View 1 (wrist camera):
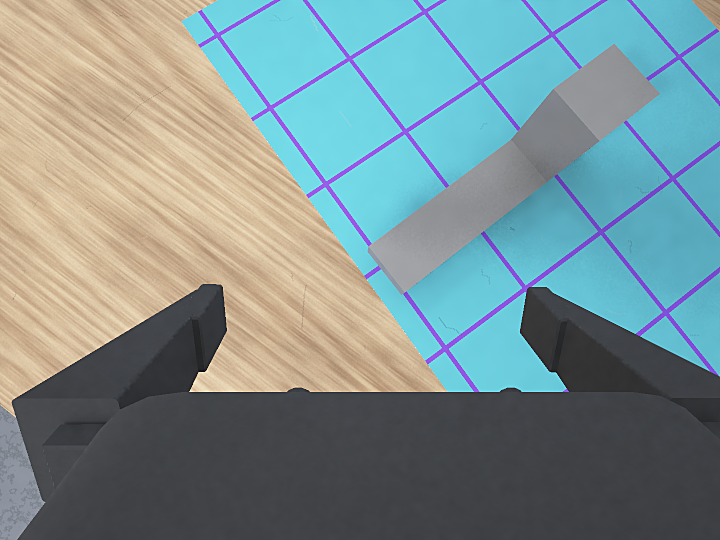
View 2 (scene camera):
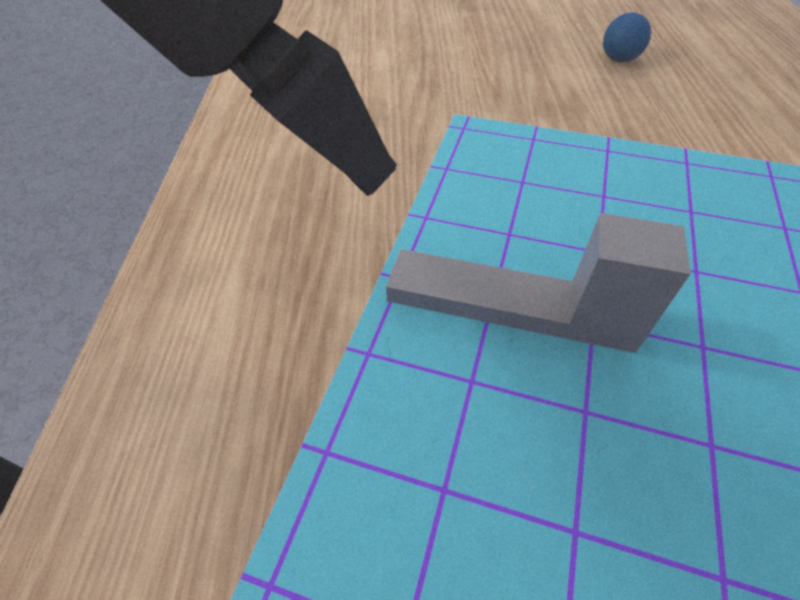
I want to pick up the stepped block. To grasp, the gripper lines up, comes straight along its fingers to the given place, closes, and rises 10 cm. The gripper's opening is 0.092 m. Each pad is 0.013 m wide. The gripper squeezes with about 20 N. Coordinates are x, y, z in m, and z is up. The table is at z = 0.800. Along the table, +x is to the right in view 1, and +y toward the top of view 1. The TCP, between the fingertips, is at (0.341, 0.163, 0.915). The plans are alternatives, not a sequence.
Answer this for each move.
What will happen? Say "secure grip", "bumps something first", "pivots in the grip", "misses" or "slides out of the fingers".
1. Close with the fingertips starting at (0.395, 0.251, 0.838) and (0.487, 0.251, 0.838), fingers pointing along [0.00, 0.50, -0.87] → slides out of the fingers
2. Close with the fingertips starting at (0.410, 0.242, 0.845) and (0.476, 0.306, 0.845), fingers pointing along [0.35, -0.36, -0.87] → secure grip
